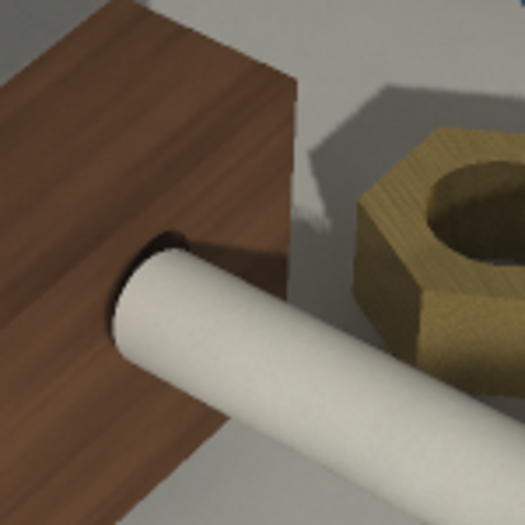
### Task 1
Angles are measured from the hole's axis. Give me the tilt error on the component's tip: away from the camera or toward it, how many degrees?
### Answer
Away from the camera, 13°

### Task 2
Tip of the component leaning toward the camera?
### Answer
No

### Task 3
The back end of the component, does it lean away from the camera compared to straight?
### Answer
No

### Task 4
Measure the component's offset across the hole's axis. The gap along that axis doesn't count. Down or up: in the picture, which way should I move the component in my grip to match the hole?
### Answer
up

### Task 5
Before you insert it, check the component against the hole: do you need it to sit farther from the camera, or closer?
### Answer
Farther
